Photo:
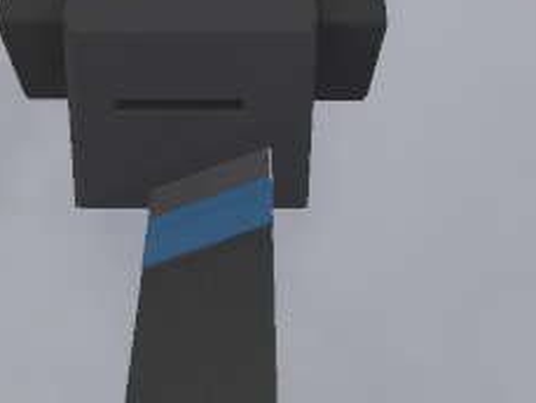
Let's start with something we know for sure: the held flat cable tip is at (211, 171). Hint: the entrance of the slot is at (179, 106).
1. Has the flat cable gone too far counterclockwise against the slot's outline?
Yes
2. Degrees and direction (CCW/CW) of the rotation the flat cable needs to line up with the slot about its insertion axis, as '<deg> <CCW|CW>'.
26 CW
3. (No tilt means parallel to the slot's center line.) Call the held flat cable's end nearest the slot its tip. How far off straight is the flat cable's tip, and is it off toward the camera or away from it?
3°, away from the camera
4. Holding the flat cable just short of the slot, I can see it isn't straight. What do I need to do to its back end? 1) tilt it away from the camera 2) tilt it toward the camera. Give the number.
1
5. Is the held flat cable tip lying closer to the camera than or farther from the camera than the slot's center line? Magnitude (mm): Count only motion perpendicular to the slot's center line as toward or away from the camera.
1.6 mm farther
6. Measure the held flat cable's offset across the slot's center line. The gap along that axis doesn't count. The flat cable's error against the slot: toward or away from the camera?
Away
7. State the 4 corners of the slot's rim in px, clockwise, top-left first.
(115, 101), (243, 101), (243, 112), (115, 111)
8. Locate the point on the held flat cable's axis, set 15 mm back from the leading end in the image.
(204, 294)
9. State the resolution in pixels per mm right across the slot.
8.2
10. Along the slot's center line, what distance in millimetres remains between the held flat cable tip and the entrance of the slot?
7.7 mm
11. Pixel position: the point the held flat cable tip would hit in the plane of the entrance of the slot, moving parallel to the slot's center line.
(213, 118)
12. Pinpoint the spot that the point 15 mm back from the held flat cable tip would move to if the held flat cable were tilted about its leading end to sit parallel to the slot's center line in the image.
(206, 300)
